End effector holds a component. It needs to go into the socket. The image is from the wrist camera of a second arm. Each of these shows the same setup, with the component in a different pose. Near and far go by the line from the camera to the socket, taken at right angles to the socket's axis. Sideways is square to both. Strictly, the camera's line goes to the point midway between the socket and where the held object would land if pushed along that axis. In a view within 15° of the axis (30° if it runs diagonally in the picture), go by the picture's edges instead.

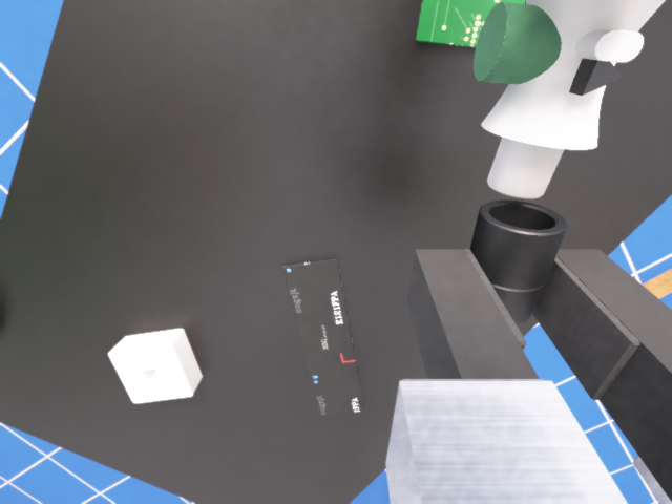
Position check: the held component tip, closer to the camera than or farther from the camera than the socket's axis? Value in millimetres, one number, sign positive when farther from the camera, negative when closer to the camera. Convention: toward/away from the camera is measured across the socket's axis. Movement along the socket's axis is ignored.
10.0
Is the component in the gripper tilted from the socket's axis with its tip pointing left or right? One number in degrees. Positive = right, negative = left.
-5
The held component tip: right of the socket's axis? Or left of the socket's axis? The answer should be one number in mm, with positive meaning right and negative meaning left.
-3.5

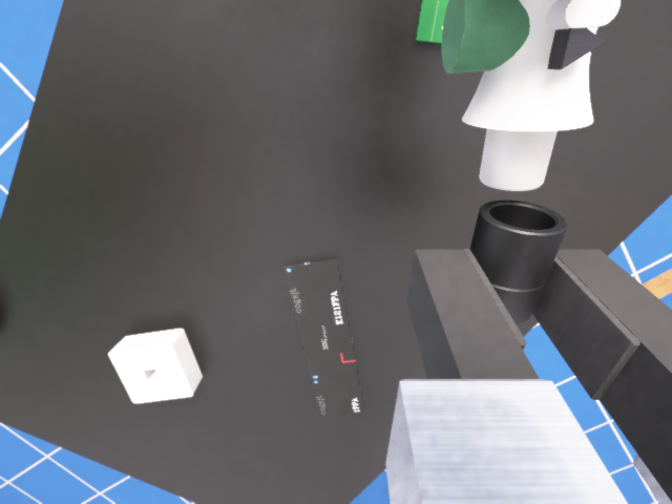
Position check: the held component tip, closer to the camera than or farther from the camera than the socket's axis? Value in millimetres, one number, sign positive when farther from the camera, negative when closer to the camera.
2.2
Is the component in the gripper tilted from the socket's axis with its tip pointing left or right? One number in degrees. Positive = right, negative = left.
3
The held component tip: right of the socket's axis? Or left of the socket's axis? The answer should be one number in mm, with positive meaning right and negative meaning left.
-4.6

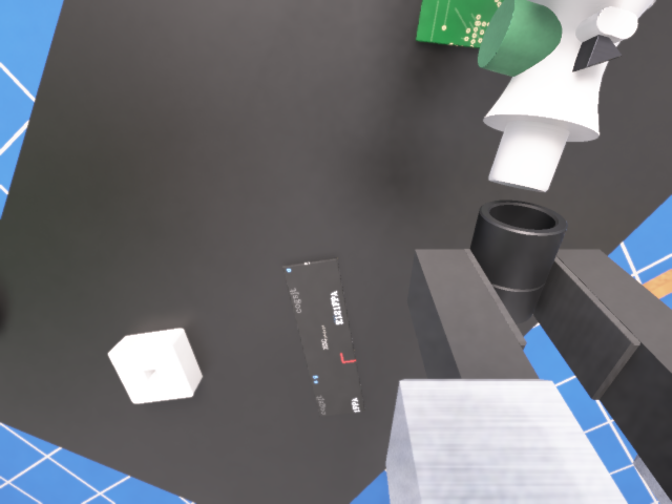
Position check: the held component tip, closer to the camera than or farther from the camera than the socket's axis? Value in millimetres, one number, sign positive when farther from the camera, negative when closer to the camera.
7.6
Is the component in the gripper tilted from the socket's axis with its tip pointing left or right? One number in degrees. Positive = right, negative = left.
-3
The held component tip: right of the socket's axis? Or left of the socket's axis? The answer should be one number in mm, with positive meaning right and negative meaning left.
-3.1

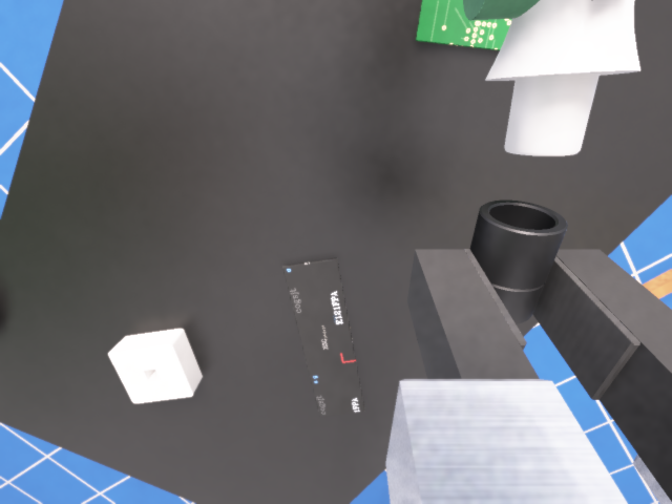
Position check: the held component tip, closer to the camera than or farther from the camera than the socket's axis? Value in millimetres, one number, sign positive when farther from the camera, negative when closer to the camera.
-2.1
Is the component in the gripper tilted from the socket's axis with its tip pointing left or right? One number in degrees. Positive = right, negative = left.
6
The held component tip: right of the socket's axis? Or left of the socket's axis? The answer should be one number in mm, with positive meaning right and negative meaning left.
-0.4

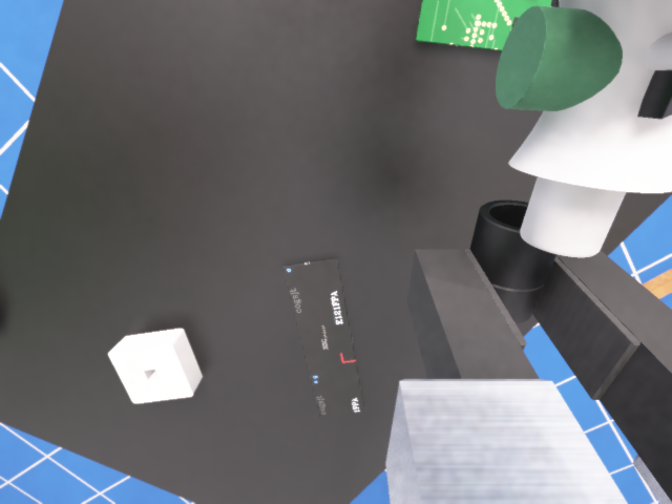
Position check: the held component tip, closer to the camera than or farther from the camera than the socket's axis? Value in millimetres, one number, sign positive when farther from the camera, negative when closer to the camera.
-12.2
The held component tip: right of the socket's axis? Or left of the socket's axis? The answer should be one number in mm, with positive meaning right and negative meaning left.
8.0

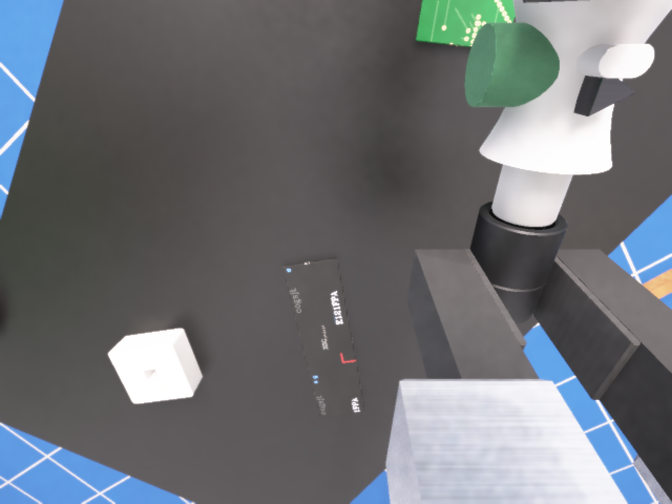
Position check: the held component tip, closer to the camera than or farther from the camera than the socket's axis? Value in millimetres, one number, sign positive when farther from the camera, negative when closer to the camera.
0.0
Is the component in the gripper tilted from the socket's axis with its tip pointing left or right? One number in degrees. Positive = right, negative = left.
0
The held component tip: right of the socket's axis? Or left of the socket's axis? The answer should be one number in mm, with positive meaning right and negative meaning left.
0.0
